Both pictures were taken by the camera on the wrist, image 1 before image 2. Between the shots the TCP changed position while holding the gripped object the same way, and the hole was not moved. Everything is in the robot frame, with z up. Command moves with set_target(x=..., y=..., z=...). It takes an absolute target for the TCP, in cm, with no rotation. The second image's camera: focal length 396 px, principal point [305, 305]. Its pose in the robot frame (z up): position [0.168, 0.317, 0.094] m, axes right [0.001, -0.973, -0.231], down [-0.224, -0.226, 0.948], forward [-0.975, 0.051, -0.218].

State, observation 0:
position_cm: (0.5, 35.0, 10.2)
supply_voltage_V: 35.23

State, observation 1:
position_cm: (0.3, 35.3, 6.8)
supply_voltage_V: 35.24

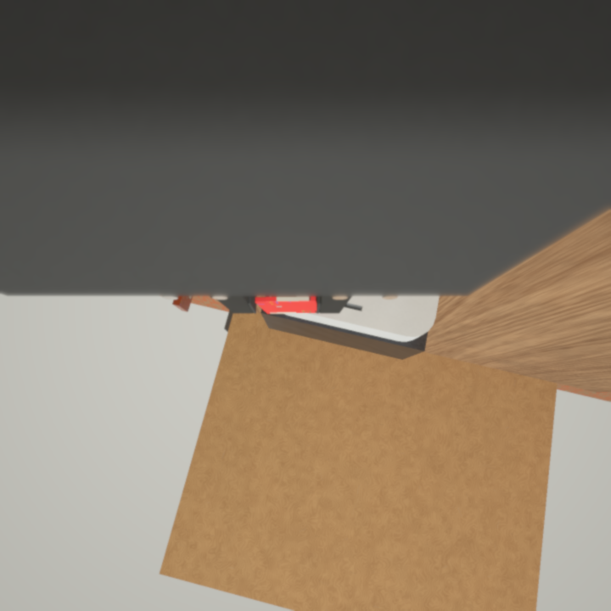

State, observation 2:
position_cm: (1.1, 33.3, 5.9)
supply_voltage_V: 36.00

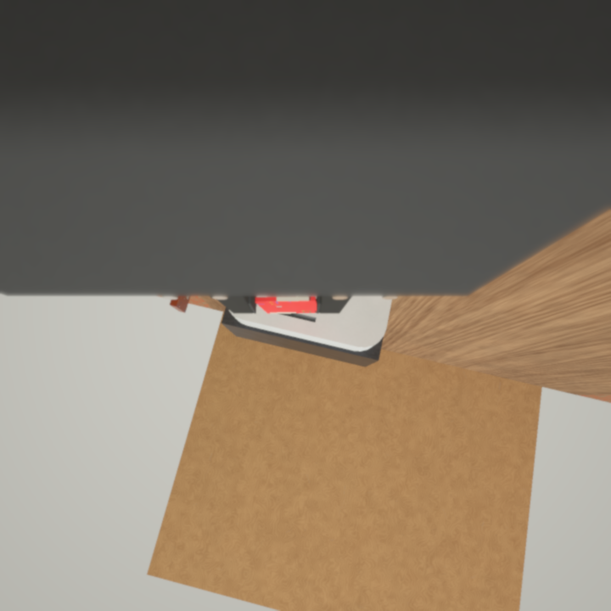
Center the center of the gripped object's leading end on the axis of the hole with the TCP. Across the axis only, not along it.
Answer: set_target(x=1.1, y=33.4, z=5.9)
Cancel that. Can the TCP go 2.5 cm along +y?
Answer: set_target(x=1.1, y=35.8, z=5.9)
